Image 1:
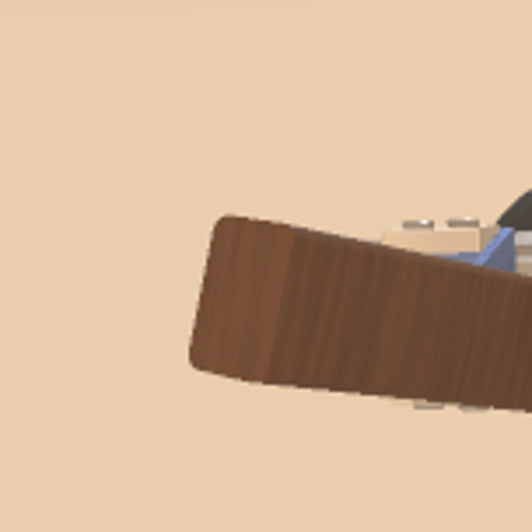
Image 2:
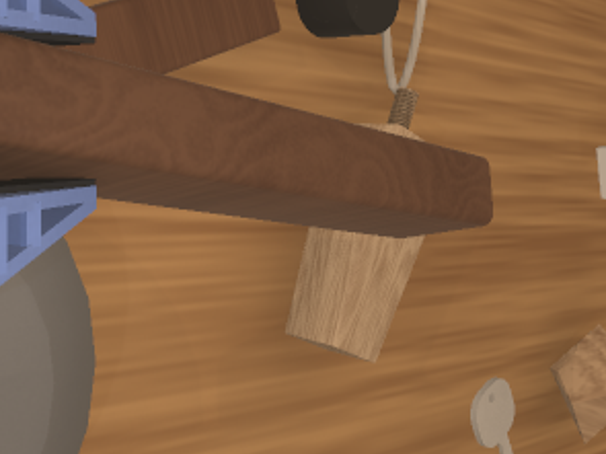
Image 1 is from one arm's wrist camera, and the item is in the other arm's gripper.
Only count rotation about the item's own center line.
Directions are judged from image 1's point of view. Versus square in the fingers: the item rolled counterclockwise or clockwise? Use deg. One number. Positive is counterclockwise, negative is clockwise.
-12
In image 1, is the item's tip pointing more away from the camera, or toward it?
toward
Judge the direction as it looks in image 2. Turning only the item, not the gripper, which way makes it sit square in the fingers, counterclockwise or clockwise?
clockwise
